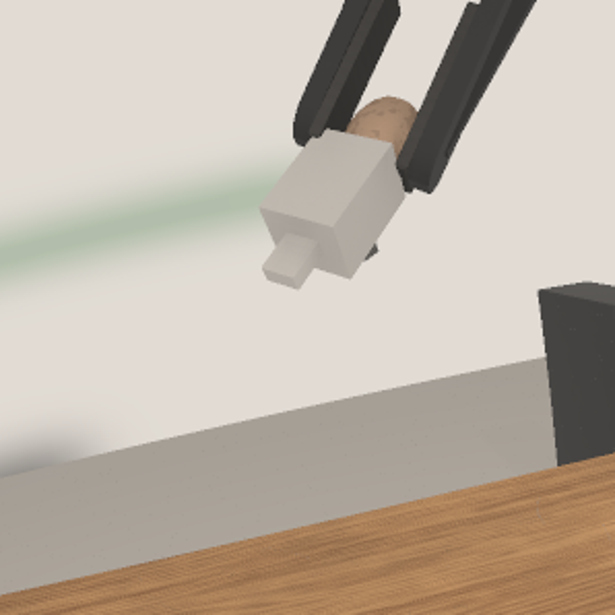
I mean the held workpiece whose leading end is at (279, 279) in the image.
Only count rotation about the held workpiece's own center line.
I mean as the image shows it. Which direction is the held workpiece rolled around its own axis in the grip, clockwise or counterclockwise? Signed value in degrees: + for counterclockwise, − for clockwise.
16

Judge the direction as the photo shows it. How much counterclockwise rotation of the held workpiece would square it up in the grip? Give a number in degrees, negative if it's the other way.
-16

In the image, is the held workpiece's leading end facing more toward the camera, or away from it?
Toward

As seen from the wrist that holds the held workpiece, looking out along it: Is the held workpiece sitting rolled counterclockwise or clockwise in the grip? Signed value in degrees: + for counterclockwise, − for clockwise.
-16
